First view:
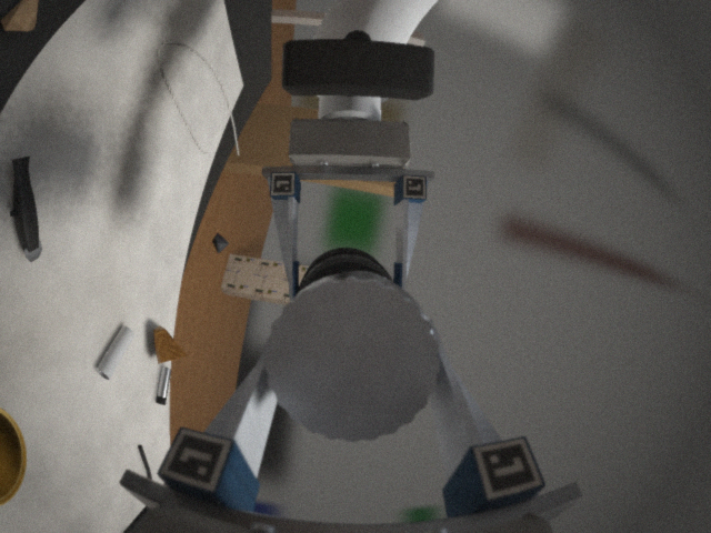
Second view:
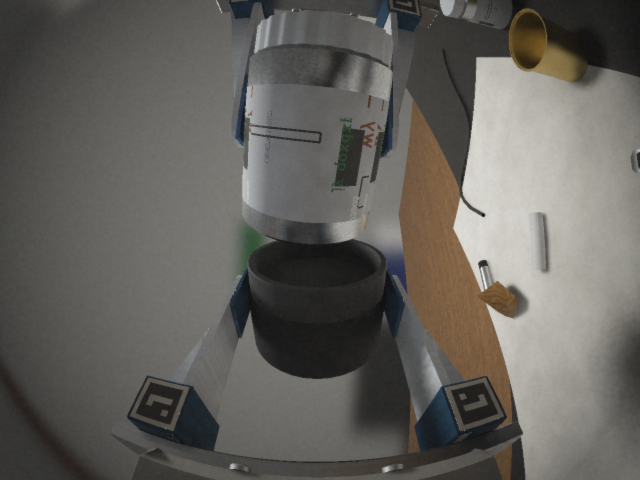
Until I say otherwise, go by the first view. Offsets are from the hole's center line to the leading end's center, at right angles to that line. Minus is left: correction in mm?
-5.5 mm
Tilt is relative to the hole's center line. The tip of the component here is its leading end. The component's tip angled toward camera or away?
away
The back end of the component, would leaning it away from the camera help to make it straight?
Yes
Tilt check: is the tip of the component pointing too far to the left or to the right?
right
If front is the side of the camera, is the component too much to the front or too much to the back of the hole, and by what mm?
Too much to the back, 1.3 mm.
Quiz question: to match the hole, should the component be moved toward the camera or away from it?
Toward it
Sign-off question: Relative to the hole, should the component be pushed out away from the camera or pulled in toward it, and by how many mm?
In toward the camera, 1.3 mm
